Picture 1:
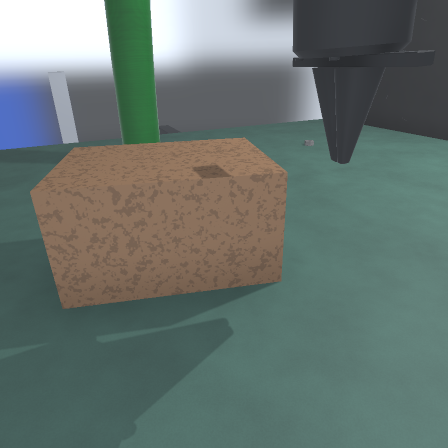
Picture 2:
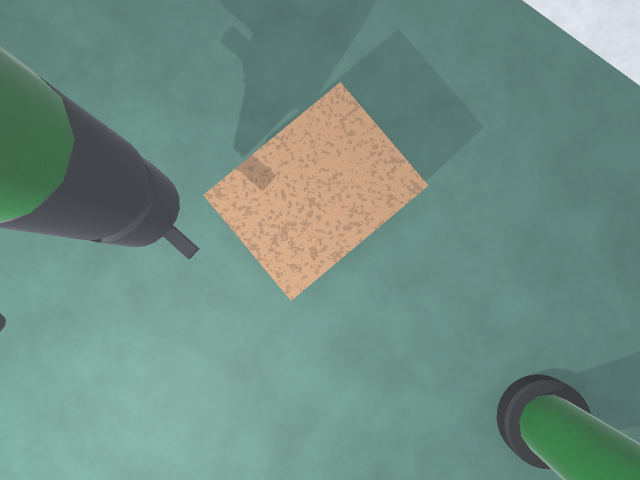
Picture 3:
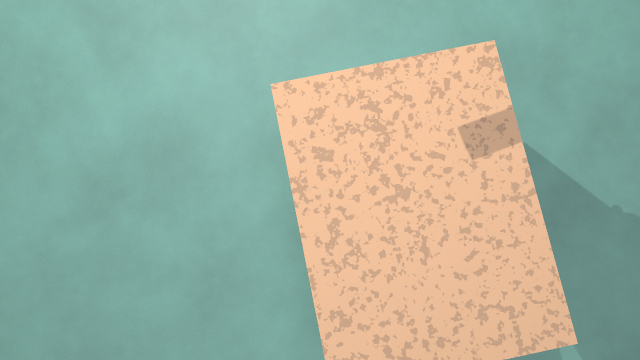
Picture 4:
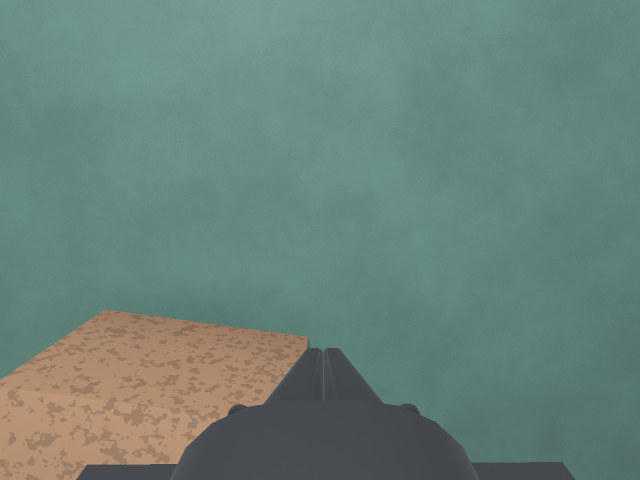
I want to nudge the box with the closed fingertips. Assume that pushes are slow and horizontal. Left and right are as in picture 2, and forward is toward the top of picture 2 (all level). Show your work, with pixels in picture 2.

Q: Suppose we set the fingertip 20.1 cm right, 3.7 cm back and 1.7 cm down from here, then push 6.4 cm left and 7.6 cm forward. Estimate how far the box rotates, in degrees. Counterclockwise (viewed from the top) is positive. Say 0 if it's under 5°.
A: Center of mass: (316, 197)
Path: (400, 258) to (329, 173)
Looking along the push, its line passes 2.0 cm right of the center of mass.
Pushing on the right turns it counterclockwise.
Answer: 25
